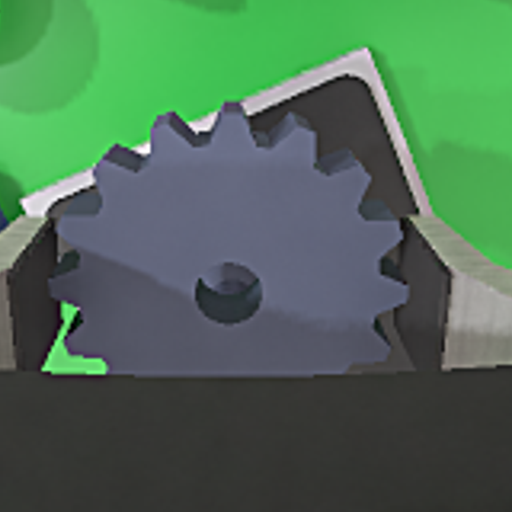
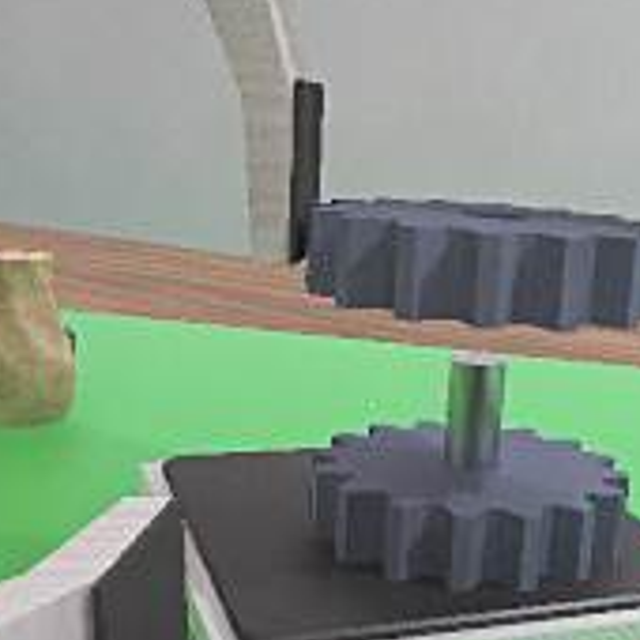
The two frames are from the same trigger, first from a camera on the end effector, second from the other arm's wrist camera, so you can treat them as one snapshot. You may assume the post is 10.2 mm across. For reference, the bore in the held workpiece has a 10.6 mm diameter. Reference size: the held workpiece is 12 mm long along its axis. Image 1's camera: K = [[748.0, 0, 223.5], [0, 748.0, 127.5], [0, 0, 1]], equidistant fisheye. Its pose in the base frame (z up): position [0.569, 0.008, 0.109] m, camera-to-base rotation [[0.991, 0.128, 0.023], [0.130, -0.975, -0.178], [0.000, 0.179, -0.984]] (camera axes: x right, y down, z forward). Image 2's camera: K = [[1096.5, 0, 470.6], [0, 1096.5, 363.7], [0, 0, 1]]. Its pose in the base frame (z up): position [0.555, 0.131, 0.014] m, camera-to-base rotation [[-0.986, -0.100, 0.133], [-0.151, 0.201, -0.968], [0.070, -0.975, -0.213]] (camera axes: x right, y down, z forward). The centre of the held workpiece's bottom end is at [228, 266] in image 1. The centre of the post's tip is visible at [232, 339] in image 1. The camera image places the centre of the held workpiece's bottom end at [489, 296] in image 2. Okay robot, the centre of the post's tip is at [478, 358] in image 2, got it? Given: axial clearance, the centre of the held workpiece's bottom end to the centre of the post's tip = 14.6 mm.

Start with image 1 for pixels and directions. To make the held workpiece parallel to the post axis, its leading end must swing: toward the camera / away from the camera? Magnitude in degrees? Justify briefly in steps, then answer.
Leading end at [228, 266]
10 mm back along its center line: [228, 288]
If it were straight, that would be at [228, 288]
The difference has a component of 0.0 px toward the camera
At about 5.73 px/mm, that's 0.0 / 5.73 = 0.0 mm
Its back end leans asin(0.0 / 10) = 0° that way
Answer: 0°

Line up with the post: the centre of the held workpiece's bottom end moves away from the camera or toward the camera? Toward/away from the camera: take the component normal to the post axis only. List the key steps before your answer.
Image 1: leading end at [228, 266], post at [232, 339]
Image 2: leading end at [489, 296], post at [478, 358]
Let g be the gap along the axis, d the offset away from image 1's camera, and s the offset to the right in image 1
s ≈ -0.5 mm
In image 1 it looks -12.7 mm out along the axis: 0.45 g + 0.89 d = -12.7
In image 2 it looks 9.8 mm out along the axis: 0.98 g + 0.21 d = 9.8
Solving: g = 14.6 mm, d = -21.7 mm
Answer: Away

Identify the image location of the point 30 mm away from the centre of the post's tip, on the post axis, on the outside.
[234, 419]

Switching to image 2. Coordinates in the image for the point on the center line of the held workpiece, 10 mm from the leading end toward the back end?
[494, 232]

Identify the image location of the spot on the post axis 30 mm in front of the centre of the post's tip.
[491, 188]

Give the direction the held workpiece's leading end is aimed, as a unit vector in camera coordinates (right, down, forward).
[-0.07, 0.97, 0.21]

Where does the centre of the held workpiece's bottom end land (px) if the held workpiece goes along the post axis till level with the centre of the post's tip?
[483, 387]

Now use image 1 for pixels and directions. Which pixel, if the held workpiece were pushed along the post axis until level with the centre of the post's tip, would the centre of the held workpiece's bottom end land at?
[227, 238]
